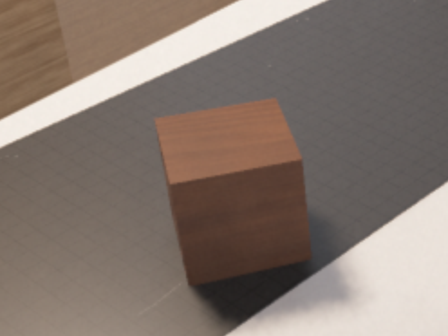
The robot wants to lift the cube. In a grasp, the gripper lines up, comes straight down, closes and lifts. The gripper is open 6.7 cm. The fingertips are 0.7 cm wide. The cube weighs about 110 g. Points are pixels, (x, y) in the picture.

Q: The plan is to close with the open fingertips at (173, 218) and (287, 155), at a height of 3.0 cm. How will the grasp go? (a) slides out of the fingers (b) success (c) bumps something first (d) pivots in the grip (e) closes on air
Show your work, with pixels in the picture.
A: Way in: a finger hits the cube at (168, 171).
Answer: c
